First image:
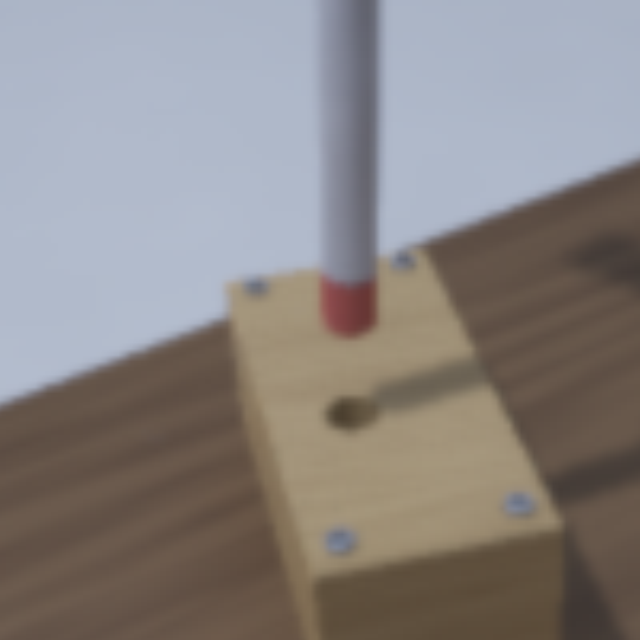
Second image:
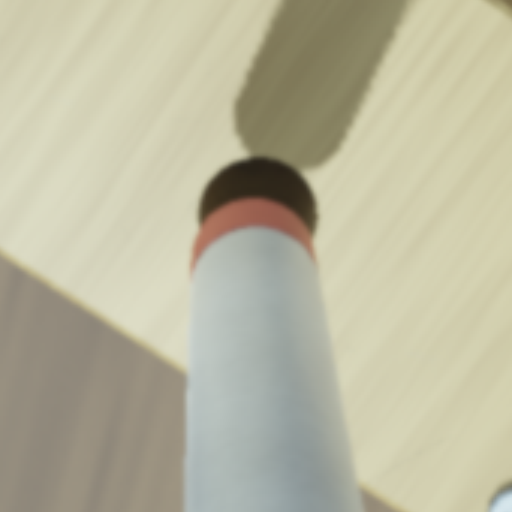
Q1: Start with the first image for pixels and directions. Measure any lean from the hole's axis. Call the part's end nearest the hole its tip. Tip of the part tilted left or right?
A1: Left

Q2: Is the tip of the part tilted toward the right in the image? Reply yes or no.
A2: no

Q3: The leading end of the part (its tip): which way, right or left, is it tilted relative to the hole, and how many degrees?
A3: Left, 4°

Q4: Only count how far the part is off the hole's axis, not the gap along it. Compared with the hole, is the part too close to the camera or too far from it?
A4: Too far

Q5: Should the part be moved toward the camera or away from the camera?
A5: toward the camera

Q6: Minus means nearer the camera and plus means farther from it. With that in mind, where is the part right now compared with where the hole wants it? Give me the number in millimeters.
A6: +1.1 mm

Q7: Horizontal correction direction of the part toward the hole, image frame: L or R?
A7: L

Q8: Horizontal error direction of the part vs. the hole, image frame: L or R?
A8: R

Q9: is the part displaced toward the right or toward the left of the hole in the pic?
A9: toward the right
